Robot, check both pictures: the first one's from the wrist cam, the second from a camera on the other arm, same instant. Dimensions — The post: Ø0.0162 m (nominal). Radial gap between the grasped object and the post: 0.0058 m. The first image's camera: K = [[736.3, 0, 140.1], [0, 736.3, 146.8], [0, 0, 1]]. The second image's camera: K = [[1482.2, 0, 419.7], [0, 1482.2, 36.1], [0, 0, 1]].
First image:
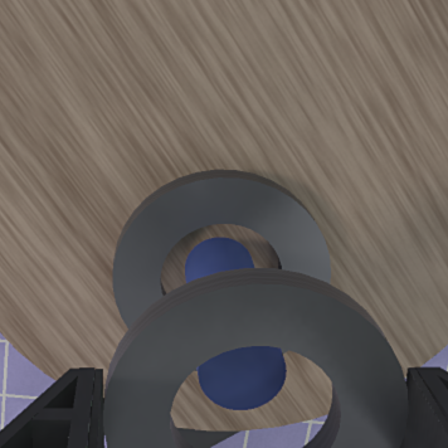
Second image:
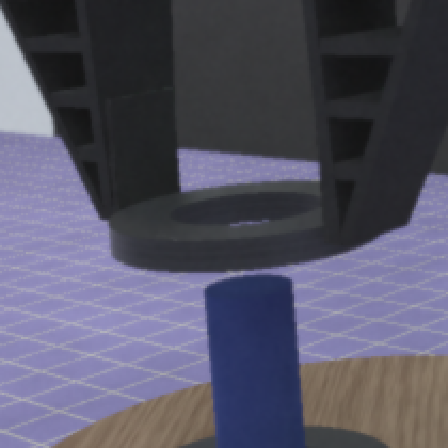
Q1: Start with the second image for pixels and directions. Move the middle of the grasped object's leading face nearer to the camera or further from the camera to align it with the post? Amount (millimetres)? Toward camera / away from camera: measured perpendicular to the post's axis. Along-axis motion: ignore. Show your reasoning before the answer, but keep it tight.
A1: The second image: leading end at (249, 238), post at (248, 285)
The first image: leading end at (250, 398), post at (242, 373)
Let g be the gap along the axis, d the offset away from the second image's camera, and s the offset to the right in the second image
s ≈ 0.9 mm
In the second image it looks 8.5 mm out along the axis: 0.97 g + 0.25 d = 8.5
In the first image it looks 4.2 mm out along the axis: 0.58 g - 0.7 d - 0.41 s = 4.2
Solving: g = 8.6 mm, d = 0.6 mm
=> nearer, 0.6 mm

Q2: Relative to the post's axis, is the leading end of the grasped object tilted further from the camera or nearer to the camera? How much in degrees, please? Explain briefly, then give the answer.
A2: If it were straight, the grasped object would be seen about 77° from end-on
It's seen about 77° from end-on
Its tail end leans 77 - 77 = 0°
=> 0 deg
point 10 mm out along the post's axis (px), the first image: (250, 408)
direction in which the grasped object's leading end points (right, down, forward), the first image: [0.00, -0.31, 0.95]
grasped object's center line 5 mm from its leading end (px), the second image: (247, 211)
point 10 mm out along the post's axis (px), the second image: (244, 232)
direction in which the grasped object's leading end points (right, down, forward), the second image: [0.07, 0.99, 0.09]
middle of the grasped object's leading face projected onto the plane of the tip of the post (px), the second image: (253, 284)
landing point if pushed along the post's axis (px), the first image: (243, 368)

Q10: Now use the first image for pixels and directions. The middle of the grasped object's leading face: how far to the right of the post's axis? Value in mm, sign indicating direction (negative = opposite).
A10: 0.4
